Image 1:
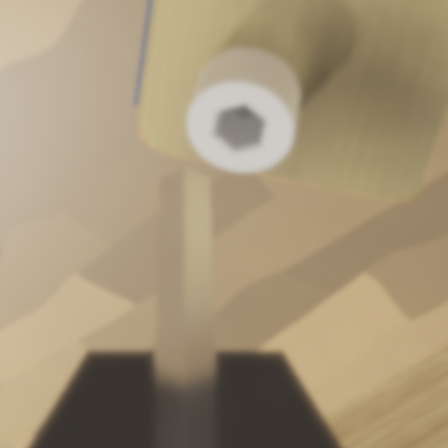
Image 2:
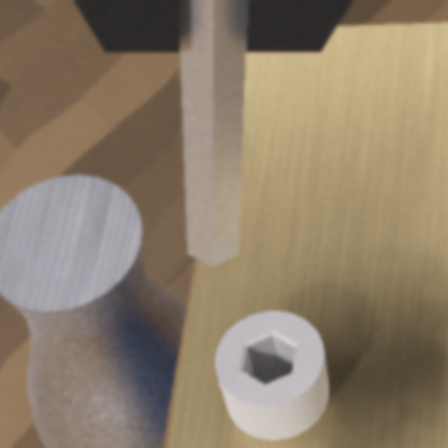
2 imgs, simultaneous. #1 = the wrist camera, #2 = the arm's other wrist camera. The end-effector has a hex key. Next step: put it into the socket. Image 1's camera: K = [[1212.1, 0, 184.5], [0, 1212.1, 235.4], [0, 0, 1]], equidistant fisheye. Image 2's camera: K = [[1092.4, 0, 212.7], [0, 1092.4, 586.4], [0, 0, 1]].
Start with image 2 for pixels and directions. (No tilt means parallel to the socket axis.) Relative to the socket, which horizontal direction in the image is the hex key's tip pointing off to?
Left
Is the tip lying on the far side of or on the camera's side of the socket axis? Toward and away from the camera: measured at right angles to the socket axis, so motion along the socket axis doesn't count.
Far side
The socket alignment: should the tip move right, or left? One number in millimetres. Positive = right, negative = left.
3.2
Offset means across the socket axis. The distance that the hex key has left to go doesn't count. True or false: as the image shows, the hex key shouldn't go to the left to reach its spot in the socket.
True
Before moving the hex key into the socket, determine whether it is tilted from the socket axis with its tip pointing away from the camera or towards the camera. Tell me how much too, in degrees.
4° away
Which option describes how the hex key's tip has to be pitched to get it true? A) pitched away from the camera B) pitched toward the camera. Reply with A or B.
B
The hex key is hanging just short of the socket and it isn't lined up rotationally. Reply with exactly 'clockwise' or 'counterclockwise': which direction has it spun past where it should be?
counterclockwise
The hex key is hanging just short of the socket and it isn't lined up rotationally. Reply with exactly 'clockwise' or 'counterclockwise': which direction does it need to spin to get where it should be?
clockwise
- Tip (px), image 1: (184, 187)
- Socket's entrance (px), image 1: (240, 128)
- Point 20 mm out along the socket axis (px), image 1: (216, 226)
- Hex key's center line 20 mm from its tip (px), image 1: (184, 314)
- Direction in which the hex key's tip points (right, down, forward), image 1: [0.00, -0.66, 0.75]
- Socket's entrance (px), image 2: (269, 357)
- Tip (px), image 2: (213, 243)
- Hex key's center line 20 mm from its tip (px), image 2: (213, 109)
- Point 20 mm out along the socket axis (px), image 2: (246, 254)
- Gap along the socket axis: 18.0 mm
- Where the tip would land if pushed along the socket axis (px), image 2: (237, 336)
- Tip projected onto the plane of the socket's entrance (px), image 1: (209, 102)
